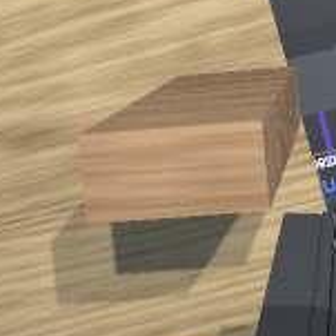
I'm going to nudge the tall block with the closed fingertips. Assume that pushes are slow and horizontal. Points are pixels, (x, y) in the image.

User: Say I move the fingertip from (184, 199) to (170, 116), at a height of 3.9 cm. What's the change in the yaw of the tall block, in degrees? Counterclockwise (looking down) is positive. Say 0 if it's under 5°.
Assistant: -42
